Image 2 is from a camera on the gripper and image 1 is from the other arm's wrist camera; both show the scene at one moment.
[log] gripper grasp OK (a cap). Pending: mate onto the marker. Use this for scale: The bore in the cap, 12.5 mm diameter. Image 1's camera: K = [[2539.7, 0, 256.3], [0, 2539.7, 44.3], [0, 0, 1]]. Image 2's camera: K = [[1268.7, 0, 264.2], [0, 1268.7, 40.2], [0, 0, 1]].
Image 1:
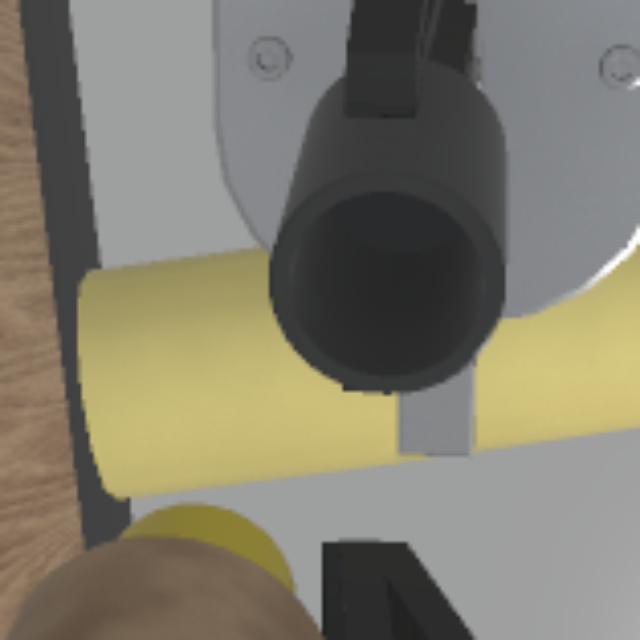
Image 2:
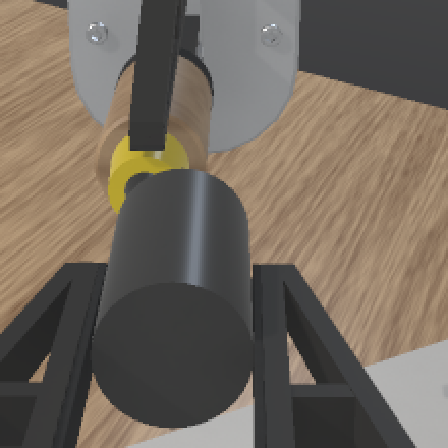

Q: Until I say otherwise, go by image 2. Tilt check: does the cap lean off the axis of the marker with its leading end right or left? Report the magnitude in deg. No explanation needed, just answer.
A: 0.8° left
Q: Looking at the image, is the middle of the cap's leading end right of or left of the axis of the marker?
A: right
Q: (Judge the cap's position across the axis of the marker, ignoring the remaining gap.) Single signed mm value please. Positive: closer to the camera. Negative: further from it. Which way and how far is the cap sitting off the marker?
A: 9
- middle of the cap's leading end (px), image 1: x=386, y=285
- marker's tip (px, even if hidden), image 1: x=214, y=539
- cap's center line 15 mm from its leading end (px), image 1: x=396, y=211
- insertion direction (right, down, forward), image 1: [-0.11, 0.24, -0.97]
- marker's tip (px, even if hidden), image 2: x=141, y=210
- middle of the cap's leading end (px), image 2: x=182, y=229
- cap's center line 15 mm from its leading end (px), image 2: x=177, y=289
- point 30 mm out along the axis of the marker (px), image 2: x=120, y=313
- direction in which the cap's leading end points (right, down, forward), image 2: [-0.03, -0.27, 0.96]
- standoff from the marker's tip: 25 mm
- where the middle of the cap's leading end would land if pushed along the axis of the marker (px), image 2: x=191, y=155
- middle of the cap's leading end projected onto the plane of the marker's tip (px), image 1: x=357, y=432
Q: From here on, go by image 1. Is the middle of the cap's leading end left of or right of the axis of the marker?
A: right
